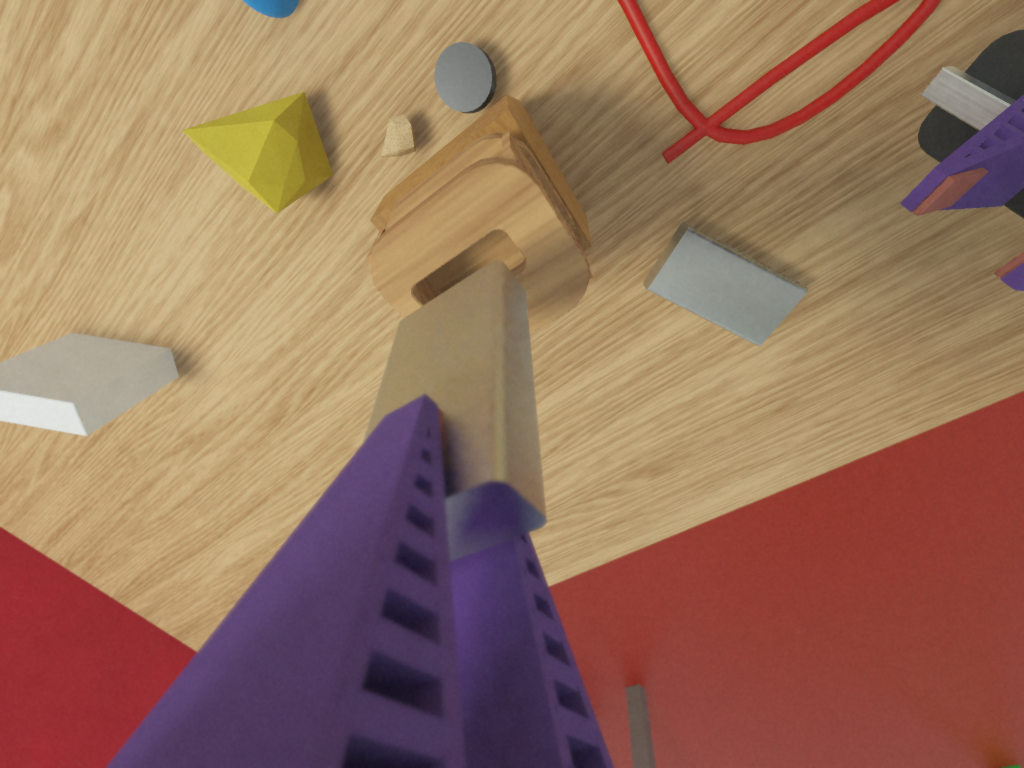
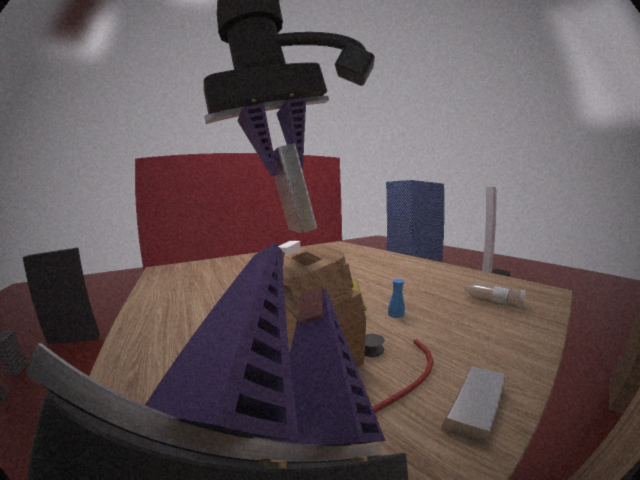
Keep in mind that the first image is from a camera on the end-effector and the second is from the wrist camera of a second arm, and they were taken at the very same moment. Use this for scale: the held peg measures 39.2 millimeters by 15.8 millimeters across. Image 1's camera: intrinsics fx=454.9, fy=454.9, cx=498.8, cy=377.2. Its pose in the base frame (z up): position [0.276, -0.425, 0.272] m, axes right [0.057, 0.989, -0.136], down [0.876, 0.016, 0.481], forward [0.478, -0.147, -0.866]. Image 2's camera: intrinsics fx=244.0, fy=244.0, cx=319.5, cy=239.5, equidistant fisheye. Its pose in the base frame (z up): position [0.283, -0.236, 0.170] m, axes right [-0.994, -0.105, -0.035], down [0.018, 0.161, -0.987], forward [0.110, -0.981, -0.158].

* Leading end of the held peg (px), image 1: [461, 311]
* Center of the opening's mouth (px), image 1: [468, 278]
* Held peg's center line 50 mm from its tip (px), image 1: [446, 434]
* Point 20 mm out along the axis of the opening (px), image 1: [464, 308]
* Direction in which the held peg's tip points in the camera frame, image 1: [0.00, -0.65, 0.76]
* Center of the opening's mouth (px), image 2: [305, 258]
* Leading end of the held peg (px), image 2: [302, 228]
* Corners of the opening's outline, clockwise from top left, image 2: [290, 257], [305, 251], [323, 259], [305, 266]
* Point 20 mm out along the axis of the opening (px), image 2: [299, 238]
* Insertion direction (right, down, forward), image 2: [0.25, 0.94, 0.25]
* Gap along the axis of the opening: 29 mm
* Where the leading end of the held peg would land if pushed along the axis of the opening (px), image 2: [310, 257]
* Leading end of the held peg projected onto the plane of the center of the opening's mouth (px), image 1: [466, 267]
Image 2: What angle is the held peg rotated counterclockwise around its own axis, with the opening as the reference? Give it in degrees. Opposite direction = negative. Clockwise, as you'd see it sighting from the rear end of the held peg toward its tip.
-0.9
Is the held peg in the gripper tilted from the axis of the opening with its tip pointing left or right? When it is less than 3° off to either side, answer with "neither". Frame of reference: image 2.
neither
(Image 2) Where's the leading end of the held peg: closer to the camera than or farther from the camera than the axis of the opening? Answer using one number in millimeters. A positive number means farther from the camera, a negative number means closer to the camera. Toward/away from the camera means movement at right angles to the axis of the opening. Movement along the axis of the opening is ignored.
-1
